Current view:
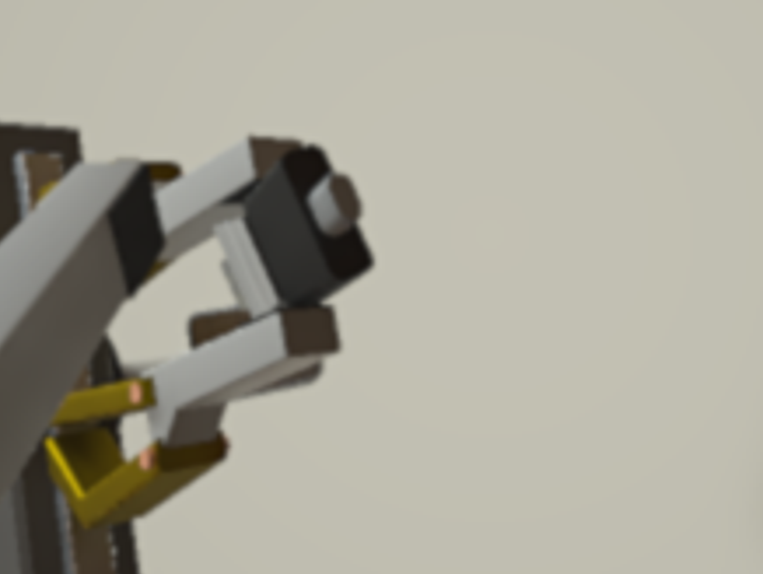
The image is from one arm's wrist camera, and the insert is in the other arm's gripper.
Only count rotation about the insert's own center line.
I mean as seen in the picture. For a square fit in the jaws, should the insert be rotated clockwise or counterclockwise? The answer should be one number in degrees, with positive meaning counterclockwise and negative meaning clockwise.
-14
